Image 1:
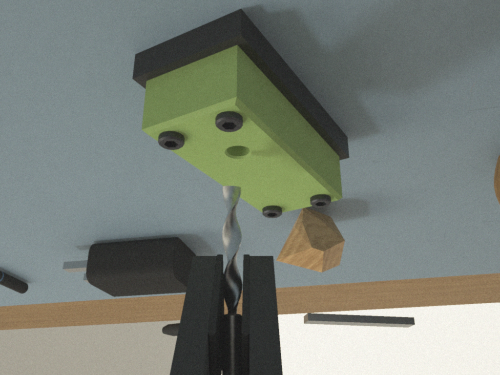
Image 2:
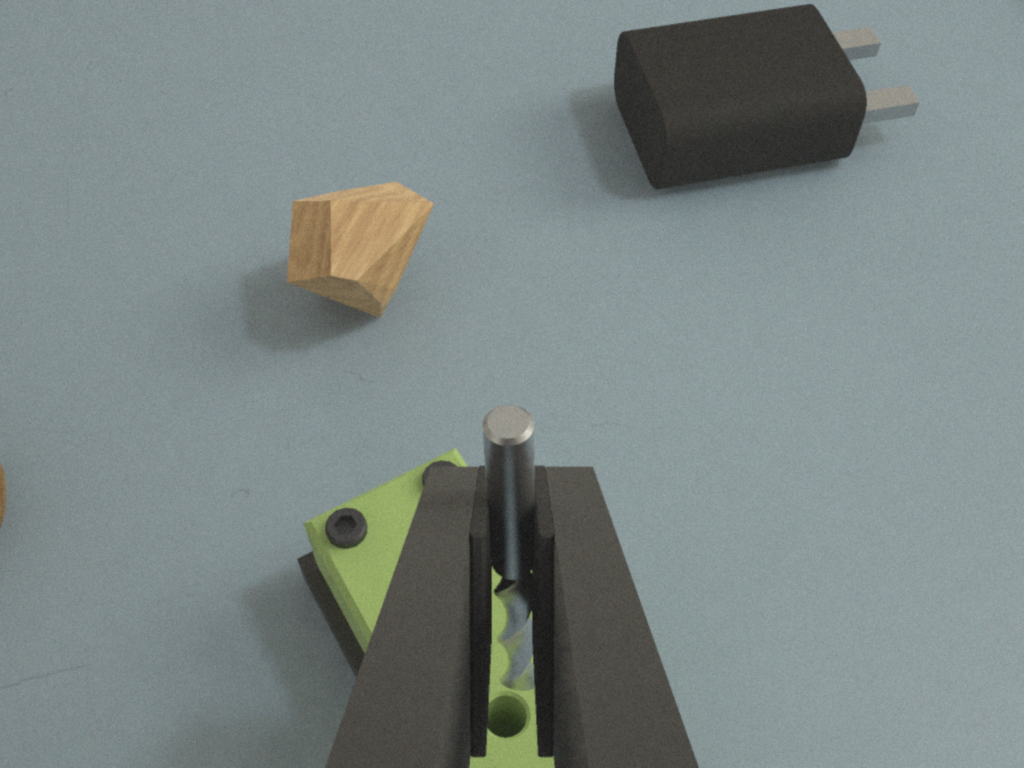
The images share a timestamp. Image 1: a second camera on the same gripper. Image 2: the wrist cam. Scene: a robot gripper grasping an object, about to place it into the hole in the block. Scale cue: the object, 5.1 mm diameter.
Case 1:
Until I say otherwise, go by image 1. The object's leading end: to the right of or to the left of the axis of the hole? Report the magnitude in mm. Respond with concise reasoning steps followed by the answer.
Leading end at (231, 187), hole at (238, 152)
Gap along the axis ≈ 9.8 mm
Pushed straight in, it lands at (232, 154)
Its miss has a component of 6.0 px left
Scale that way ≈ 3.66 px/mm
Offset = 6.0 / 3.66 = 1.6 mm
Answer: Left, 1.6 mm
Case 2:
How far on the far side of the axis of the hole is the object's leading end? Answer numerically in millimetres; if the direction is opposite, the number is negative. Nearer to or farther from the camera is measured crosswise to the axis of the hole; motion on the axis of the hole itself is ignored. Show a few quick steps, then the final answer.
Image 1: leading end at (231, 187), hole at (238, 152)
Image 2: leading end at (517, 682), hole at (505, 715)
Let g be the gap along the axis, d the offset away from image 1's camera, and s the offset to the right in image 1
s ≈ -1.7 mm
In image 1 it looks 9.3 mm out along the axis: 0.87 g + 0.49 d = 9.3
In image 2 it looks 4.4 mm out along the axis: 0.31 g + 0.95 d + 0.05 s = 4.4
Solving: g = 9.8 mm, d = 1.5 mm
Answer: 1.5
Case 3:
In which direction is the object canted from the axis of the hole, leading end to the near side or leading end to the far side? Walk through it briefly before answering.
Leading end at (231, 187)
30 mm back along its center line: (232, 300)
If it were straight, that would be at (229, 298)
The difference has a component of 2.2 px to the far side
At about 0.99 px/mm, that's 2.2 / 0.99 = 2.2 mm
Its rear end leans asin(2.2 / 30) = 4° that way, so its leading end points to the near side
Answer: Near side
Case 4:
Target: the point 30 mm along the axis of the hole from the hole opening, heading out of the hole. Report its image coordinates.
(237, 258)
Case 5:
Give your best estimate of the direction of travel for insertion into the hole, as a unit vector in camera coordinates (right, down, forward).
[0.00, -0.90, 0.43]
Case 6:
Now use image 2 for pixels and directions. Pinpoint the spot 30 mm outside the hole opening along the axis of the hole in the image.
(504, 637)
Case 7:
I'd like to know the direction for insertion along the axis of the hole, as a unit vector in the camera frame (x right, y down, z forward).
[0.00, 0.57, 0.82]
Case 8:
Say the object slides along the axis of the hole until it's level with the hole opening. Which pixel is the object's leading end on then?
(516, 705)
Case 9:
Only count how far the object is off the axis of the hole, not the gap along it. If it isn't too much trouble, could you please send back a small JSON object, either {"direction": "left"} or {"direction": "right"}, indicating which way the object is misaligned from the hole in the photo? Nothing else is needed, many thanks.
{"direction": "right"}
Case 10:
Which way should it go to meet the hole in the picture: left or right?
Left
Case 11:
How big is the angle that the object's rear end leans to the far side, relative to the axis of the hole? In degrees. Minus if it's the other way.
4
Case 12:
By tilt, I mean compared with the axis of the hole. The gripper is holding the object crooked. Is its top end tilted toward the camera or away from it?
away
